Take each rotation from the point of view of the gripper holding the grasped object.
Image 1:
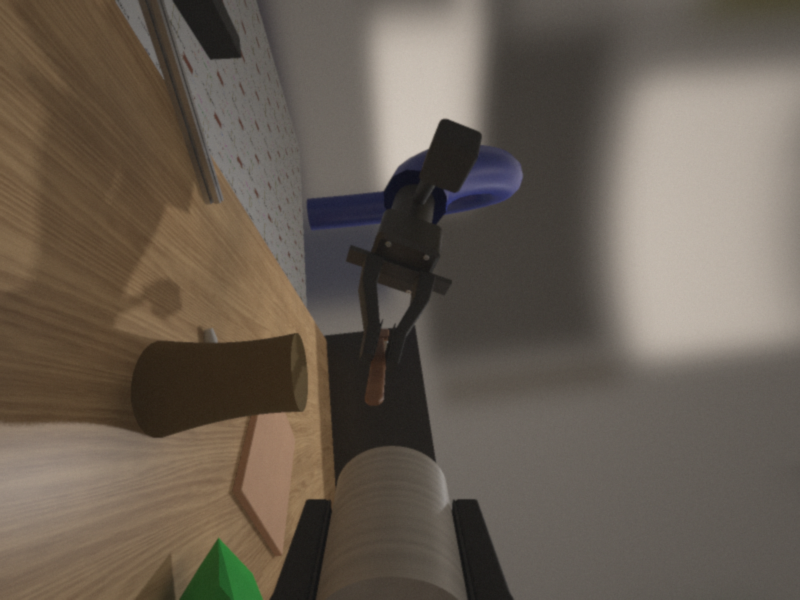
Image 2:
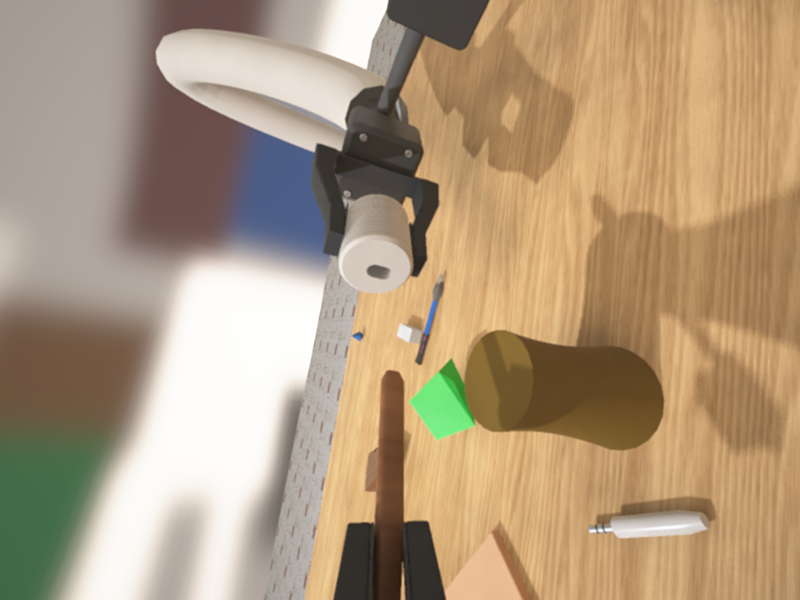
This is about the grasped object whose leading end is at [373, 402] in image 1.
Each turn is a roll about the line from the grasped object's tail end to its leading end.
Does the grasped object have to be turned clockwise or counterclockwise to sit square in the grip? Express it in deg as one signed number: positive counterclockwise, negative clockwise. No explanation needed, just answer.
20
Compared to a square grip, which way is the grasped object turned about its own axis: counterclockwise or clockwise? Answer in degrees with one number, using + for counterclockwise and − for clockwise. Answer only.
-20
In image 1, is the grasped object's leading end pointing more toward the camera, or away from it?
toward
